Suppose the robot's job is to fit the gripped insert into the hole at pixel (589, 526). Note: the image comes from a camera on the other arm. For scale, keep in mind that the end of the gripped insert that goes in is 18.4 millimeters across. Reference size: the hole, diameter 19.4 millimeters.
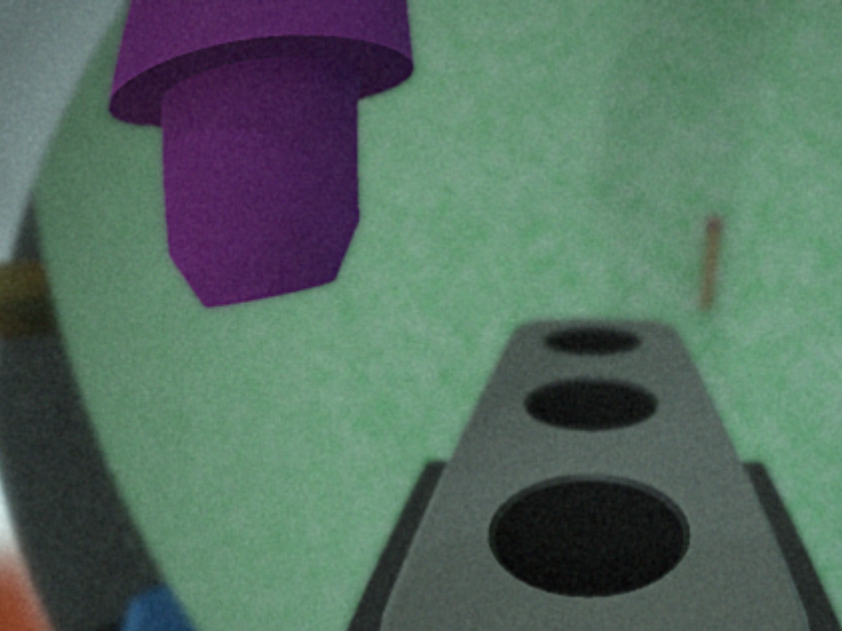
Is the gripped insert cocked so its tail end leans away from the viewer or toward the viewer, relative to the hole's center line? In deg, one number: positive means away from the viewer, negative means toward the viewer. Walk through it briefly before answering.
Tip at (269, 291)
20 mm back along its center line: (260, 81)
If it were straight, that would be at (249, 81)
The difference has a component of 3.9 px away from the viewer
At about 3.32 px/mm, that's 3.9 / 3.32 = 1.2 mm
Its tail end leans asin(1.2 / 20) = 3° that way, so its tip points toward the viewer
Answer: 3
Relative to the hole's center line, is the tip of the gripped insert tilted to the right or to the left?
left
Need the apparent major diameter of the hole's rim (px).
191 px
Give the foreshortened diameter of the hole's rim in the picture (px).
116 px
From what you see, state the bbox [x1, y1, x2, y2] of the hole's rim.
[493, 476, 684, 592]
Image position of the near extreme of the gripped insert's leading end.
(251, 302)
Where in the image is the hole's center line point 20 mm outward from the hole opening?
(588, 333)
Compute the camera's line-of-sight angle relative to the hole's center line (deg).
53°
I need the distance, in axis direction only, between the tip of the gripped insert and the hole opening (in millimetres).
25.7 mm
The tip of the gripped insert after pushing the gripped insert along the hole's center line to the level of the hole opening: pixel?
(326, 520)
